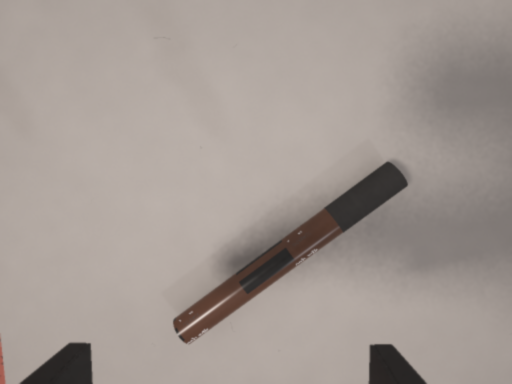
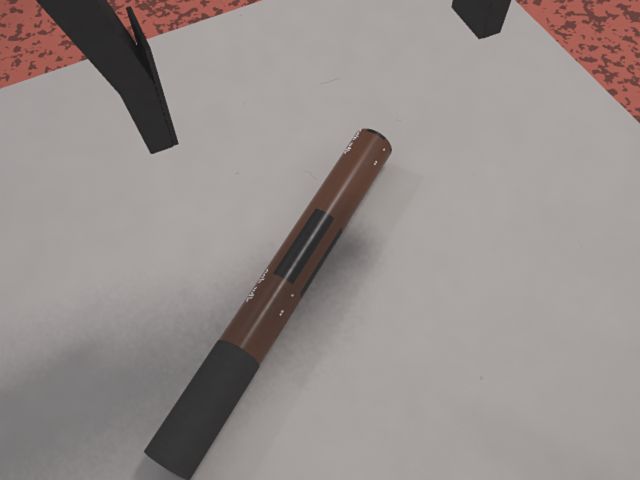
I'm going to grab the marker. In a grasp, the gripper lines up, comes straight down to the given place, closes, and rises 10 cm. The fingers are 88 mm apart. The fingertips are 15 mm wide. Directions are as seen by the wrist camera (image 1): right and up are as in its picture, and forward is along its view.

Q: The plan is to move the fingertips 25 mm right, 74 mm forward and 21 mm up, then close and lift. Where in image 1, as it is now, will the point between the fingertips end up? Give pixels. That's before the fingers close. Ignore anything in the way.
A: [287, 257]

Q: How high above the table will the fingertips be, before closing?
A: 6 mm

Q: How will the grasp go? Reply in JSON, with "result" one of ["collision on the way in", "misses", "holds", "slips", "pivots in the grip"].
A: {"result": "holds"}

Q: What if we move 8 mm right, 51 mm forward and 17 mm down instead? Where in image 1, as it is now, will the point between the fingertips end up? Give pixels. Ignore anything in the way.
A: [255, 346]

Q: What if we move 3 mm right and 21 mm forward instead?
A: [240, 337]
